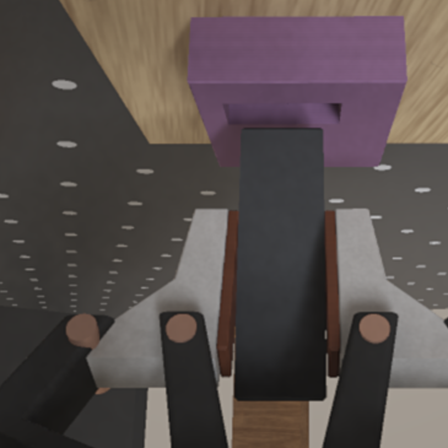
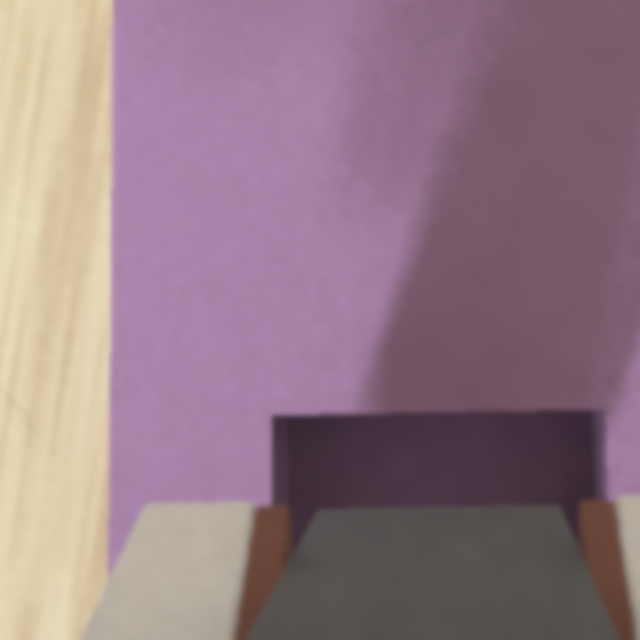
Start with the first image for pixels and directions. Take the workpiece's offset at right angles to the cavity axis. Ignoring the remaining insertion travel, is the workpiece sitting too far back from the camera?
No.
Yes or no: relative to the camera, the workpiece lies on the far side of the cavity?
No
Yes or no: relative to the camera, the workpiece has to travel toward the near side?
No
